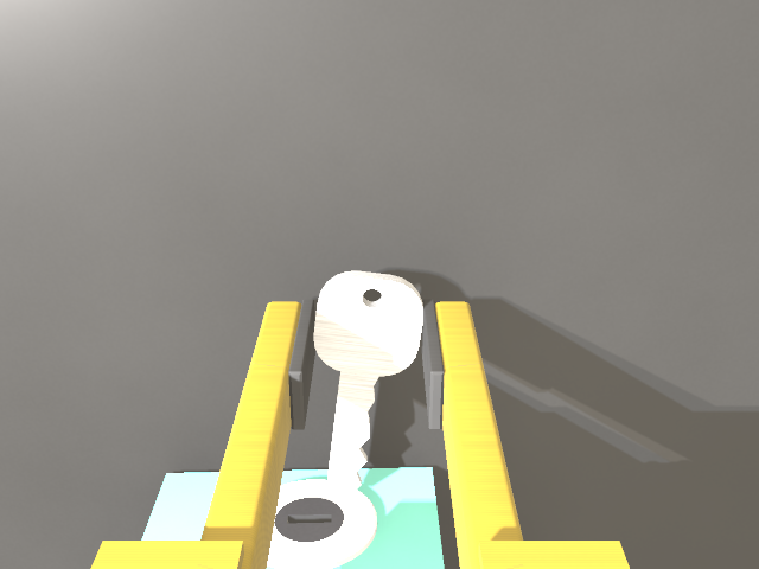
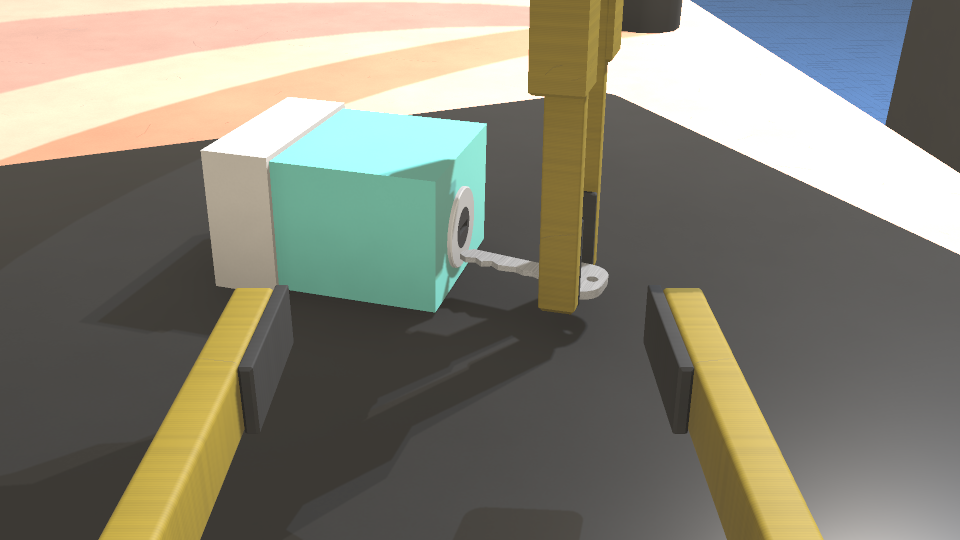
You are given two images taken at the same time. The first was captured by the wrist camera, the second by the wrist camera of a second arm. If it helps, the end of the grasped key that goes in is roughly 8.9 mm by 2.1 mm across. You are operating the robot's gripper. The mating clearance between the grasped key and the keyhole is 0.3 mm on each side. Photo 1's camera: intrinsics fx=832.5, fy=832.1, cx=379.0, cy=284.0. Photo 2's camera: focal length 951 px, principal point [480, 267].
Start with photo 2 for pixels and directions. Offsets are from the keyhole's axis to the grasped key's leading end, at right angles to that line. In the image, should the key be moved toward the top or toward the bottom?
Top
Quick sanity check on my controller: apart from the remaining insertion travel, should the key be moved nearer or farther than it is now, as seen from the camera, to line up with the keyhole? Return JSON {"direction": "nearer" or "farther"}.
{"direction": "farther"}
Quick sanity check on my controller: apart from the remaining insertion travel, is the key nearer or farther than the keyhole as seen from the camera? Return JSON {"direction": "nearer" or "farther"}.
{"direction": "nearer"}
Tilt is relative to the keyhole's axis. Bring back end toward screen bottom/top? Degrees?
Toward screen top, 4.0°
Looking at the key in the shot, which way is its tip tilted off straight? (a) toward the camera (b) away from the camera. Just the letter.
b
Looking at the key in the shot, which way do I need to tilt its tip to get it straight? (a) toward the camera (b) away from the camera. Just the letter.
a
